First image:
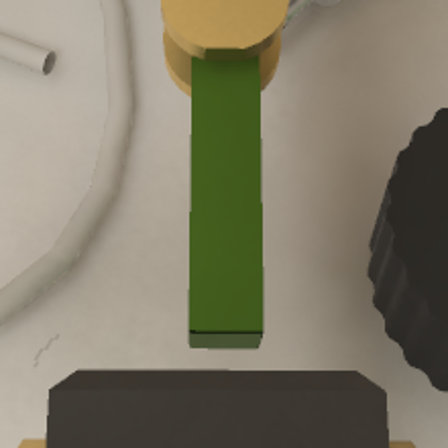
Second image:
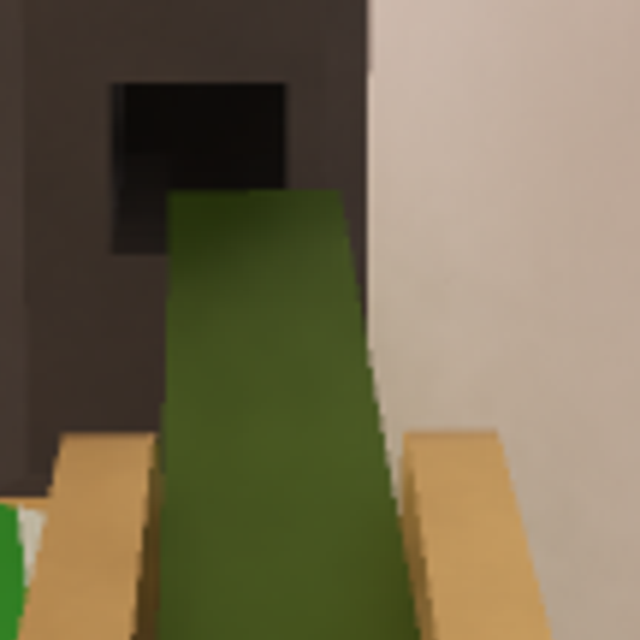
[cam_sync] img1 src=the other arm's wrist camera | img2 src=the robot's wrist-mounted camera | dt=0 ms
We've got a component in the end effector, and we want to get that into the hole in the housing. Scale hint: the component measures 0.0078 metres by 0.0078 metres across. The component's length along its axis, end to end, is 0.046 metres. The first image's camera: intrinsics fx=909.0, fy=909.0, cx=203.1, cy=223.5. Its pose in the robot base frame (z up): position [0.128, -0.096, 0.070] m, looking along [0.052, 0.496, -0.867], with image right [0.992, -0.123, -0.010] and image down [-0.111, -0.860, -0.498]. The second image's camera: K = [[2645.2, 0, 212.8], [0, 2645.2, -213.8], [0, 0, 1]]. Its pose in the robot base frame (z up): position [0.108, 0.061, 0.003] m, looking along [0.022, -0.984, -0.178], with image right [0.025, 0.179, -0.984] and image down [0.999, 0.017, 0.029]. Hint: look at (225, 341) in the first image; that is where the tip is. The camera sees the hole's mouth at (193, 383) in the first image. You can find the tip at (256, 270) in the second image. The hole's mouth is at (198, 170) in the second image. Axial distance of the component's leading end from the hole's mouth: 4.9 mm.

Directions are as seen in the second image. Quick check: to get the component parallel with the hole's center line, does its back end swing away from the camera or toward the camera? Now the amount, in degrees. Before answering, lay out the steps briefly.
Tip at (256, 270)
30 mm back along its center line: (276, 552)
If it were straight, that would be at (260, 552)
The difference has a component of 0.6 px toward the camera
At about 26.78 px/mm, that's 0.6 / 26.78 = 0.0 mm
Its back end leans asin(0.0 / 30) = 0° that way
So: 0 deg
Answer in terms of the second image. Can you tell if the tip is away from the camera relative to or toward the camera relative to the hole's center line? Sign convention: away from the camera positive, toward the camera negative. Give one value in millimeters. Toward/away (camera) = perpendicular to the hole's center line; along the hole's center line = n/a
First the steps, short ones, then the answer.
The second image: tip at (256, 270), hole at (198, 170)
The first image: tip at (225, 341), hole at (193, 383)
Let g be the gap along the axis, d the offset away from the second image's camera, and s the offset to the right in the second image
s ≈ 2.8 mm
In the second image it looks 4.4 mm out along the axis: 0.29 g + 0.96 d - 0.04 s = 4.4
In the first image it looks 4.5 mm out along the axis: 0.99 g + 0.01 d - 0.15 s = 4.5
Solving: g = 4.9 mm, d = 3.2 mm
So: 3.2
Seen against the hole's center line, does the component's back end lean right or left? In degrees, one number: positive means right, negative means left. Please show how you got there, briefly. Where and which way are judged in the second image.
Tip at (256, 270)
30 mm back along its center line: (276, 552)
If it were straight, that would be at (260, 552)
The difference has a component of 15.8 px right
At about 28.35 px/mm, that's 15.8 / 28.35 = 0.6 mm
Its back end leans asin(0.6 / 30) = 1° that way, so its tip points left
So: 1
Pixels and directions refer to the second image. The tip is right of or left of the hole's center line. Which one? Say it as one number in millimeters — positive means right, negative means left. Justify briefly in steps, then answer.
Tip at (256, 270), hole at (198, 170)
Gap along the axis ≈ 4.9 mm
Pushed straight in, it lands at (255, 236)
Its miss has a component of 58.9 px right
Scale that way ≈ 20.73 px/mm
Offset = 58.9 / 20.73 = 2.8 mm
So: 2.8
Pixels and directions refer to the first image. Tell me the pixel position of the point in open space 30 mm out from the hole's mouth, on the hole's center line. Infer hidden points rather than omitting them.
(196, 117)
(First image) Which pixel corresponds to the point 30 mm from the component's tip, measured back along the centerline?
(224, 91)
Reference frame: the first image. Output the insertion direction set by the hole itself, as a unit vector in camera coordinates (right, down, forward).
[-0.01, 0.95, -0.32]
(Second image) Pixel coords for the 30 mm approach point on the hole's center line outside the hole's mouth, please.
(184, 410)
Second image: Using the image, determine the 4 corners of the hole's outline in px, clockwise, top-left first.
(108, 83), (287, 84), (286, 256), (109, 255)
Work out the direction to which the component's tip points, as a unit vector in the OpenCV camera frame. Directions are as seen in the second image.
[-0.01, -0.15, 0.99]
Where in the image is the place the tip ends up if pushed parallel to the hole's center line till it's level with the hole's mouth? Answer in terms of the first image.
(225, 388)
